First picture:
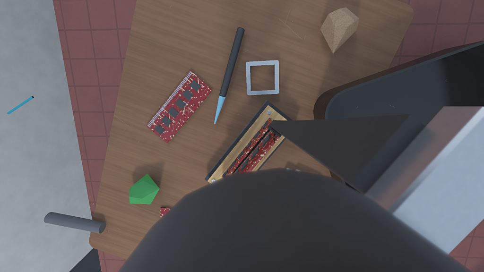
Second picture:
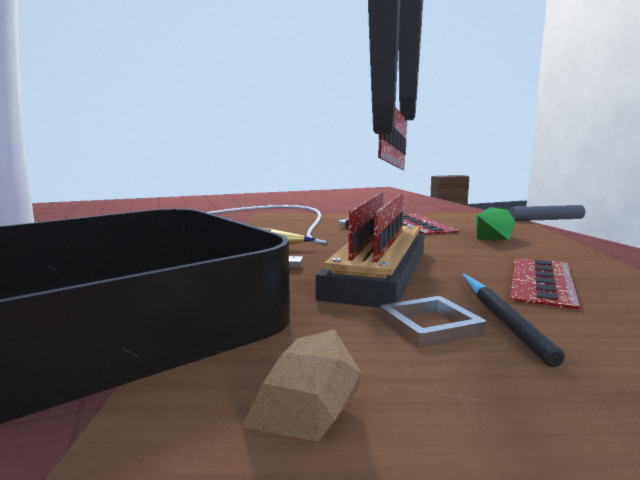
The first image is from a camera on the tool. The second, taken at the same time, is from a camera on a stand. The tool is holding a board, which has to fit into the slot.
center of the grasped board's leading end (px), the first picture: (243, 163)
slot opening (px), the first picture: (250, 152)
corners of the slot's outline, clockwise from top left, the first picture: (273, 123), (275, 124), (228, 180), (227, 179)
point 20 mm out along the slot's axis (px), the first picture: (250, 158)
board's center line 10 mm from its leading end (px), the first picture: (241, 169)
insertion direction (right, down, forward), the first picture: [0.06, -0.22, 0.97]
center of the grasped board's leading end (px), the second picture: (393, 164)
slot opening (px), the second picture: (378, 243)
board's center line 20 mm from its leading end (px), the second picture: (395, 131)
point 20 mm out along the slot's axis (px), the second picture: (379, 211)
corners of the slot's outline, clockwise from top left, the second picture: (389, 229), (392, 229), (364, 260), (360, 260)
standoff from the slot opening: 49 mm
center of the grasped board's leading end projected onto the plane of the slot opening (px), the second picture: (390, 244)
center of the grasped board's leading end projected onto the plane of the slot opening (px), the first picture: (245, 148)
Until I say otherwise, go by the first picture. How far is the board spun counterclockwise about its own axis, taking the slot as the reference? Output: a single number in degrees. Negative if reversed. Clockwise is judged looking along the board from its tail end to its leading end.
1
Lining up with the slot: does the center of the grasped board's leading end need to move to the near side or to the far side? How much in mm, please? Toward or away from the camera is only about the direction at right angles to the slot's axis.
4 mm to the far side
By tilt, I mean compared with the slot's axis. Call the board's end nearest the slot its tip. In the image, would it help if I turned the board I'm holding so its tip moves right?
No
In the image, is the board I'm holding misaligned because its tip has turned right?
Yes
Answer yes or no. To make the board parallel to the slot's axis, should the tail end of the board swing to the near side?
yes
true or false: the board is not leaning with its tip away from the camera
true
